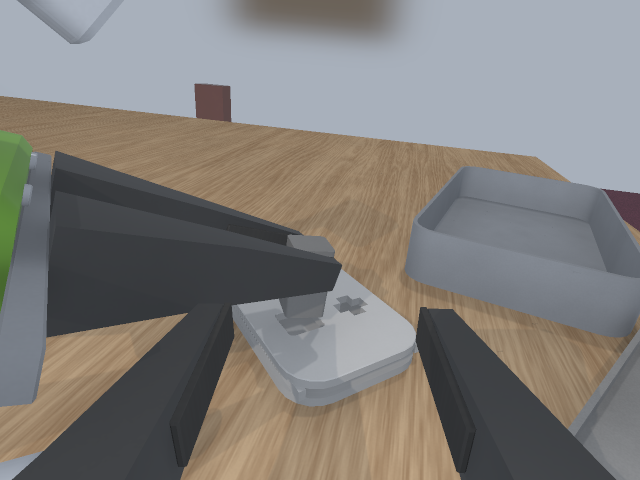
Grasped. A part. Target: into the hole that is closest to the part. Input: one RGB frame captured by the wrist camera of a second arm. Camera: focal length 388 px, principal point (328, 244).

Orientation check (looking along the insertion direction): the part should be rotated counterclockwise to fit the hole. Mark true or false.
True
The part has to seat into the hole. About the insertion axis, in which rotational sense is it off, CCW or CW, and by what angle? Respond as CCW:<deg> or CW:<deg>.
CW:15
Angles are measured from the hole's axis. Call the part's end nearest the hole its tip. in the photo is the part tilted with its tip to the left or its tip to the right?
left
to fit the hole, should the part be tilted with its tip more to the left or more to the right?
right
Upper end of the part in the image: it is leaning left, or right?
right
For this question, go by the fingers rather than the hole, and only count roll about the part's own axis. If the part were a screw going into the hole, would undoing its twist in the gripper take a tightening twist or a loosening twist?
It would take a loosening twist of 15 degrees.
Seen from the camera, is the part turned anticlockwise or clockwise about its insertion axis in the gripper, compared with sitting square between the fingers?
Clockwise
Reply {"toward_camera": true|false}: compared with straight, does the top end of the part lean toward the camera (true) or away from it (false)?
{"toward_camera": false}
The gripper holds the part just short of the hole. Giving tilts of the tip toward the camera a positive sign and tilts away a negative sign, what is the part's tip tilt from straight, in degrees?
+3°
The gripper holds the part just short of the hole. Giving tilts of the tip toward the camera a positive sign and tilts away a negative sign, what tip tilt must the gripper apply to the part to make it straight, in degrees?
-3°
